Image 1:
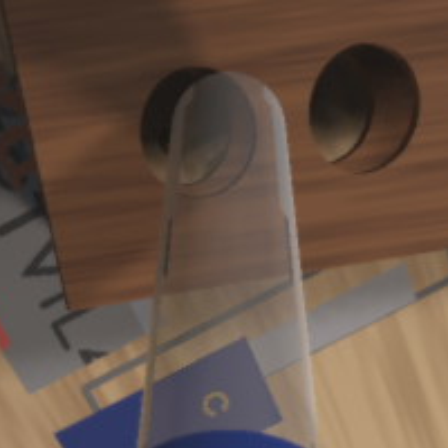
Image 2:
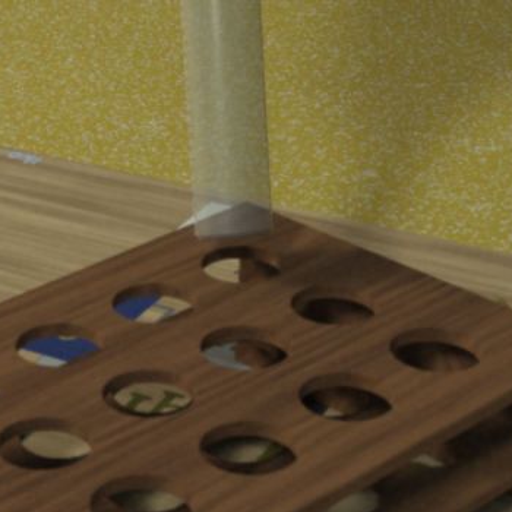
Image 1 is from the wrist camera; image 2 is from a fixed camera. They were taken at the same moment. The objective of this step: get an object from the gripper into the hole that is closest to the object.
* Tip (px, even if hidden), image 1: (228, 130)
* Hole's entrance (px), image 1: (199, 134)
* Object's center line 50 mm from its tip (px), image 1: (228, 384)
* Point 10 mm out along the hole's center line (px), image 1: (211, 137)
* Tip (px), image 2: (234, 237)
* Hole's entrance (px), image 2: (242, 263)
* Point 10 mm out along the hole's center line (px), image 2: (244, 215)
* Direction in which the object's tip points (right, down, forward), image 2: [0.09, 0.97, 0.21]
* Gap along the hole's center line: 6.5 mm
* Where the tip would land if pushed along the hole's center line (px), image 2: (232, 268)
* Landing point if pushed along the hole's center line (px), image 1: (219, 129)
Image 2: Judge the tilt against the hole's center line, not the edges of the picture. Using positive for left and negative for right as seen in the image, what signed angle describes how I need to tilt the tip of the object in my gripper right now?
6°
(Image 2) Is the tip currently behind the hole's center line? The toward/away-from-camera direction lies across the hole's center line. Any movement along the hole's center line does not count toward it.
No
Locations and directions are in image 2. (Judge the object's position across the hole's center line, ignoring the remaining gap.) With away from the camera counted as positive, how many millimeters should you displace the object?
2.2 mm
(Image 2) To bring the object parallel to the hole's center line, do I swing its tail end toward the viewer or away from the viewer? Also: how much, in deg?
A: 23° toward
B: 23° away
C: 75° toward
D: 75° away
A
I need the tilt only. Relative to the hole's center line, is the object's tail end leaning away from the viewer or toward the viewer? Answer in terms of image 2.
Away
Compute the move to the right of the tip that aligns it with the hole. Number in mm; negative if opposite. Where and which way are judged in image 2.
+1.7
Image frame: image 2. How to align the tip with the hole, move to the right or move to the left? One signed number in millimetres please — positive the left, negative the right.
-1.7
